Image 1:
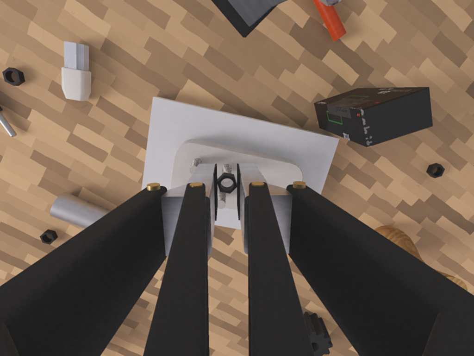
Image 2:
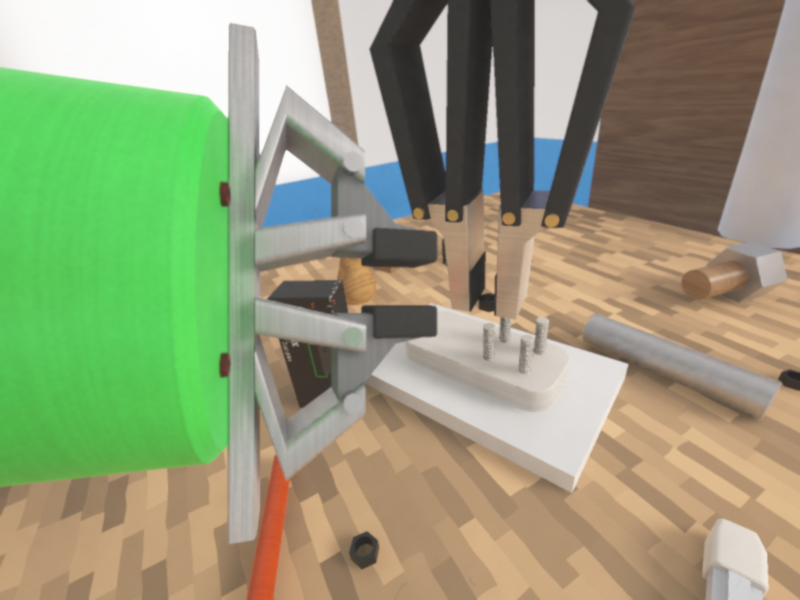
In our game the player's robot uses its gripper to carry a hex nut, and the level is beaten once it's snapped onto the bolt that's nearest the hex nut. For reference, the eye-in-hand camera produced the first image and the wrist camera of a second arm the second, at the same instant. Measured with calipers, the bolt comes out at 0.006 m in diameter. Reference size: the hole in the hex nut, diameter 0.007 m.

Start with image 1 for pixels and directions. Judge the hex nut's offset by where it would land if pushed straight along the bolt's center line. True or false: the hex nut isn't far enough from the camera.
True
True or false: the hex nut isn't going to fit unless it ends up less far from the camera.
False
